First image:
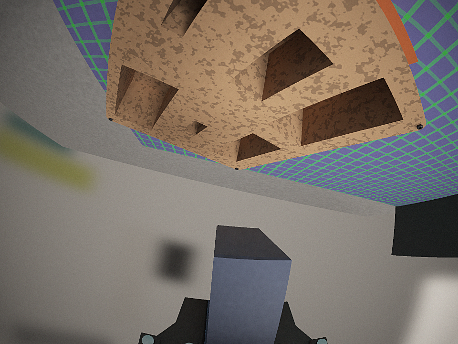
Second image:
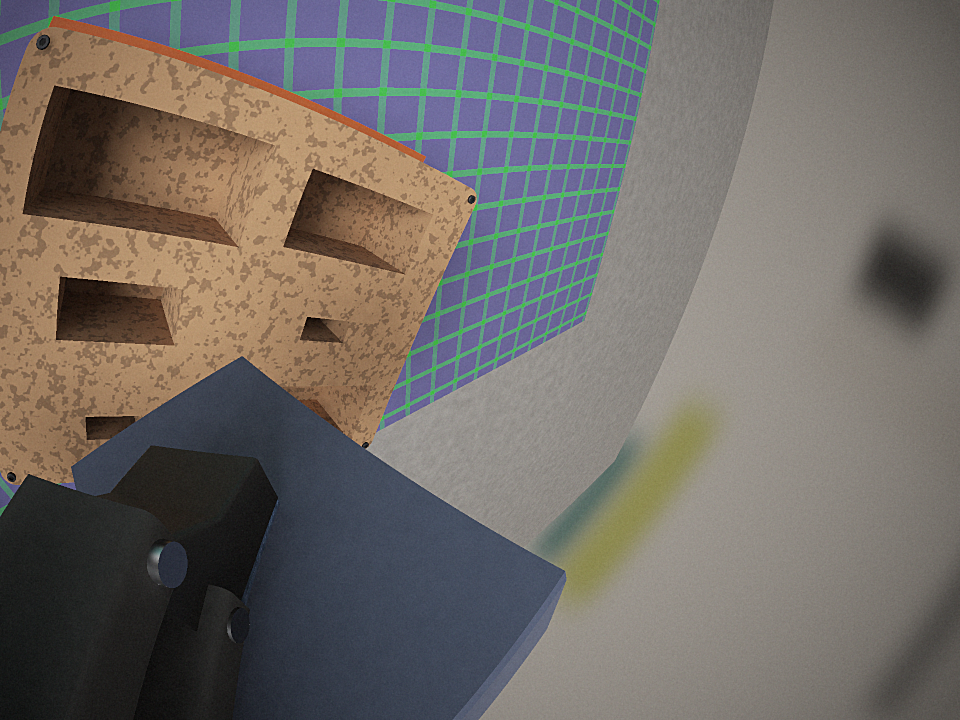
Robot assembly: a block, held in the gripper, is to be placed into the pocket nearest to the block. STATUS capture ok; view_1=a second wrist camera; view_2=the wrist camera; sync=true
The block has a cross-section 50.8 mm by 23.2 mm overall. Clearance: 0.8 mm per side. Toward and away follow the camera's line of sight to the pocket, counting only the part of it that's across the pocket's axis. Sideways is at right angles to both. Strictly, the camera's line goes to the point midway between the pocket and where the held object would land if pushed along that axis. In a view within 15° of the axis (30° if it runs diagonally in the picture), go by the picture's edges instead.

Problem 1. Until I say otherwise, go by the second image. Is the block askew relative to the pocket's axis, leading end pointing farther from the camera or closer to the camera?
farther
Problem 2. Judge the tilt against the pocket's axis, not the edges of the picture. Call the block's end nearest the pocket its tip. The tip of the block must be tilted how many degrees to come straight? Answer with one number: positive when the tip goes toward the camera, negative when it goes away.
+9°
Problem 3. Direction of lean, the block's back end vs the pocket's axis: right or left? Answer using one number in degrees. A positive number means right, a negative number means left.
8
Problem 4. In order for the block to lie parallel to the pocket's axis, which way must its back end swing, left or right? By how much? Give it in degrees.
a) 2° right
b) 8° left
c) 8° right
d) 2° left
b
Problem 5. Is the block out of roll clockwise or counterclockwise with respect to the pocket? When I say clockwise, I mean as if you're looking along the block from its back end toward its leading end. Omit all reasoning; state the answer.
counterclockwise
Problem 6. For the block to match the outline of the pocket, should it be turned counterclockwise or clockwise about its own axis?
clockwise
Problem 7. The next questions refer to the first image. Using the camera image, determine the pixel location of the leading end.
(244, 237)
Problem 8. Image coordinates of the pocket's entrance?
(276, 71)
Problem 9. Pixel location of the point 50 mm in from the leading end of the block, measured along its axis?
(231, 333)
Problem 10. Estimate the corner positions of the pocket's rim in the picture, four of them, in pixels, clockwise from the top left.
(228, 81), (299, 28), (333, 64), (261, 101)
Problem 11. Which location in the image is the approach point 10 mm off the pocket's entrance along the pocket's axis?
(275, 85)
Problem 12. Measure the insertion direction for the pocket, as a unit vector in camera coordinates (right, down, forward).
[0.20, -0.94, 0.27]
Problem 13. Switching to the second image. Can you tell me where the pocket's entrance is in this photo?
(119, 313)
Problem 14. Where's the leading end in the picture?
(175, 443)
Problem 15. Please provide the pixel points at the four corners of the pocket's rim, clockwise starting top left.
(59, 276), (184, 289), (174, 345), (56, 339)
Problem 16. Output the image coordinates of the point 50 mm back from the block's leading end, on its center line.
(281, 584)
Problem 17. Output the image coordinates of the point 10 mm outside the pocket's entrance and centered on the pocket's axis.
(120, 325)
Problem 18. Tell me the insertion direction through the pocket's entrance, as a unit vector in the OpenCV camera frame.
[-0.69, -0.50, 0.51]
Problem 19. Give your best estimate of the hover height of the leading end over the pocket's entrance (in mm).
79.7 mm
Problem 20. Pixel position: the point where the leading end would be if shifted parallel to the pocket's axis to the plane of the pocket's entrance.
(140, 306)
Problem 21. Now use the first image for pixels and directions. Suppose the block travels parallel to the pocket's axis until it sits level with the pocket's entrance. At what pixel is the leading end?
(270, 82)
